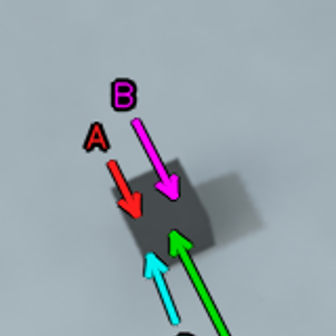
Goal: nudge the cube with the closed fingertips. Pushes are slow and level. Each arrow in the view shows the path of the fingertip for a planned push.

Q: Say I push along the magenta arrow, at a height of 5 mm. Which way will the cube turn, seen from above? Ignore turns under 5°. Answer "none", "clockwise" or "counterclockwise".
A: clockwise

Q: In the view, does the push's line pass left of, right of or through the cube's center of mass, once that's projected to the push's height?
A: Right of it

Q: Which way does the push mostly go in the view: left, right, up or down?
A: down
